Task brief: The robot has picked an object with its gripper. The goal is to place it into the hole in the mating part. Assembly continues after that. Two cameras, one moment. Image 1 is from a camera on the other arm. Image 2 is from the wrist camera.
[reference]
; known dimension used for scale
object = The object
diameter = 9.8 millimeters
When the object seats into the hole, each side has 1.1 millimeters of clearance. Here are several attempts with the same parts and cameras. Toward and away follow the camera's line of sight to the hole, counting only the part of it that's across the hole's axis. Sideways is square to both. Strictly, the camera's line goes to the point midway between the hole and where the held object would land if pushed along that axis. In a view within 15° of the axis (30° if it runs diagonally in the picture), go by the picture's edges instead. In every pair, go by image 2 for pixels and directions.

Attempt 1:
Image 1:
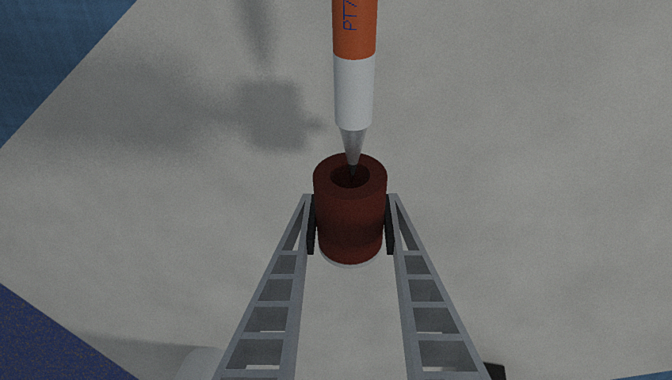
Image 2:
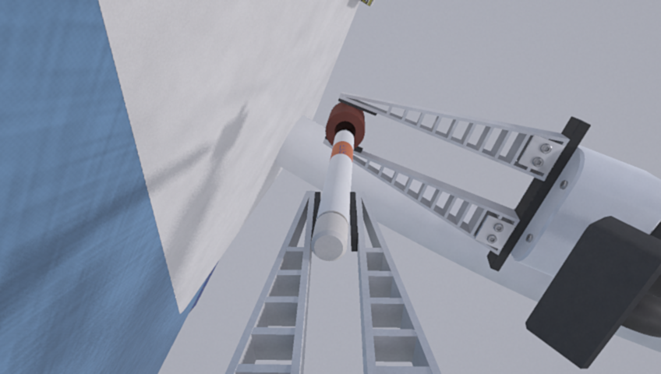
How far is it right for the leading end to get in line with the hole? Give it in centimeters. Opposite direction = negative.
0.0
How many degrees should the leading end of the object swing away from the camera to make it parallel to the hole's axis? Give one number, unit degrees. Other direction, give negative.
0
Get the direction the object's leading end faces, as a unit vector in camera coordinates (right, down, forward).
[0.07, -0.39, 0.92]
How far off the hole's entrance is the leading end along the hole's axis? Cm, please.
0.0 cm

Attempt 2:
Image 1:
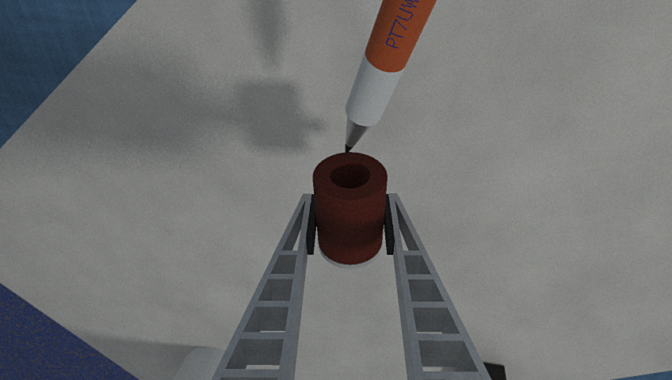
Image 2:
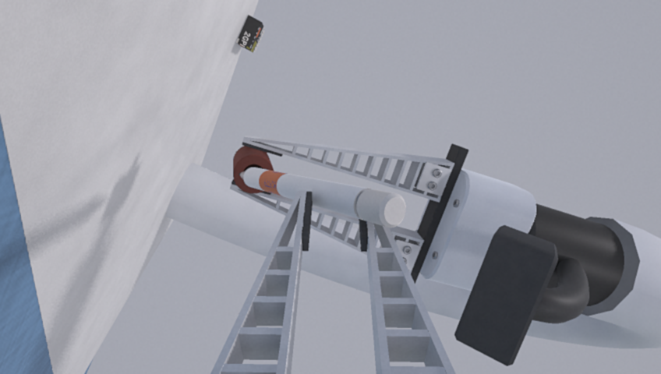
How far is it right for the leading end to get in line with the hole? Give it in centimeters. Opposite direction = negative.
0.7
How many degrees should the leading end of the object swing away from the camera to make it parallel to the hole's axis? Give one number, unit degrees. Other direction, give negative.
-8
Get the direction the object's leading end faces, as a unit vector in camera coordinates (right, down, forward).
[-0.54, -0.11, 0.84]
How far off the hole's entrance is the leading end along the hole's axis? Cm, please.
0.2 cm

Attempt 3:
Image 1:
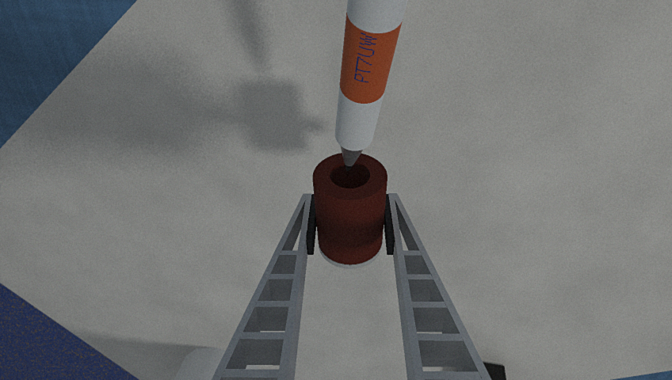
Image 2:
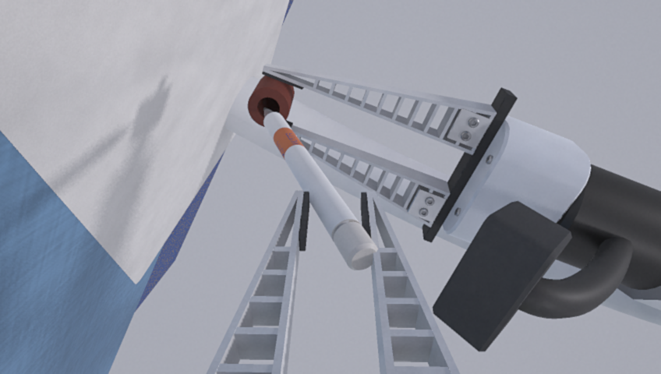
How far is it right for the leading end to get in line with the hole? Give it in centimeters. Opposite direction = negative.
0.2
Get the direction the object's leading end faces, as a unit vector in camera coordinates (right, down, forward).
[-0.35, -0.50, 0.79]
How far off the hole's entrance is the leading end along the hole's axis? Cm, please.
0.0 cm

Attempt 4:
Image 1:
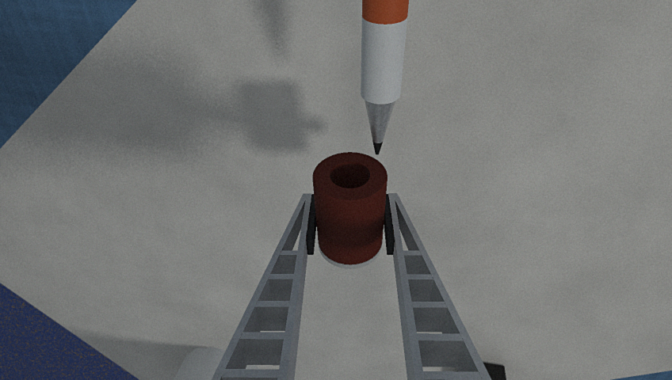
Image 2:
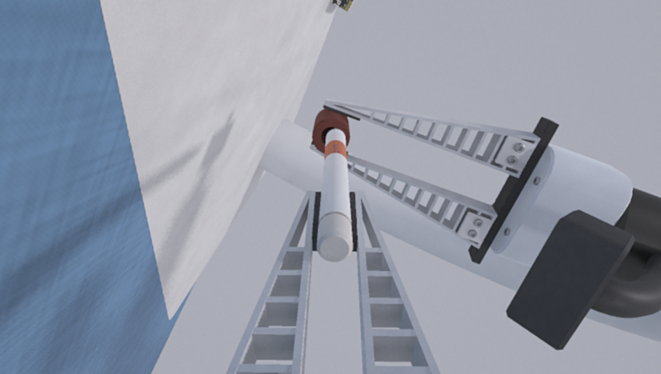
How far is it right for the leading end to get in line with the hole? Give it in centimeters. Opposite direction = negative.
-0.3
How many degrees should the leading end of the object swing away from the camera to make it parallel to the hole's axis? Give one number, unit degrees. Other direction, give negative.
0
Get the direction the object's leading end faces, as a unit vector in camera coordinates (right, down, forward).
[0.01, -0.40, 0.92]
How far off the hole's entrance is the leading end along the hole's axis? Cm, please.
0.8 cm

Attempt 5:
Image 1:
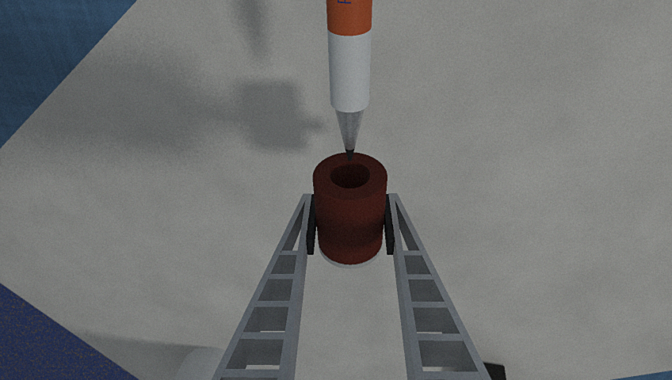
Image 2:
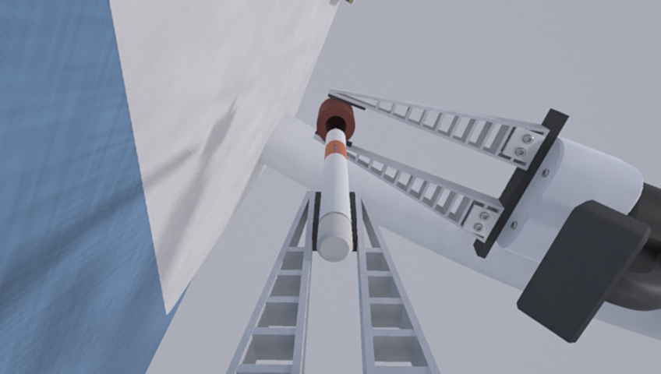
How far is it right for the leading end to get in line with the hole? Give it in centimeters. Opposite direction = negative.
0.0
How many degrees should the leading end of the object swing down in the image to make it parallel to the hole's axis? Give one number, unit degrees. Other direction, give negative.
0
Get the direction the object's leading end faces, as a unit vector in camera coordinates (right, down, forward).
[0.01, -0.40, 0.92]
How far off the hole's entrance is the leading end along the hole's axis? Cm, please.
0.6 cm

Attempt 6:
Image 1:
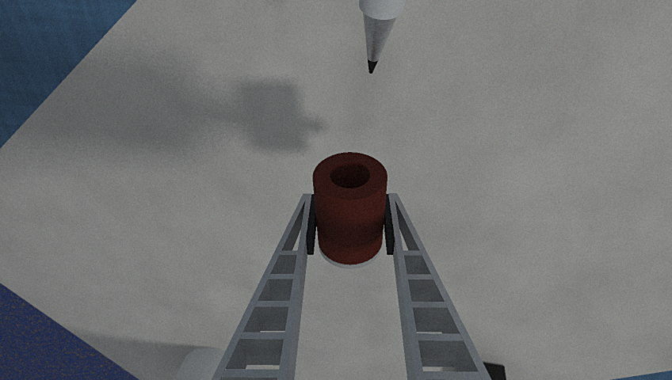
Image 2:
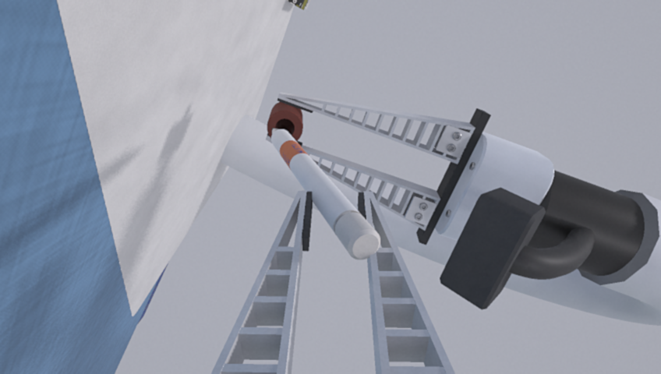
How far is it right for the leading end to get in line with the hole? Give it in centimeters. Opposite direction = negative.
0.5
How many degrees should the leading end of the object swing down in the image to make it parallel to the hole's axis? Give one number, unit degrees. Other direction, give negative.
1
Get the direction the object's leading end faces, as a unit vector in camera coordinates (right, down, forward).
[-0.33, -0.39, 0.86]
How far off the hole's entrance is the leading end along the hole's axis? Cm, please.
2.9 cm
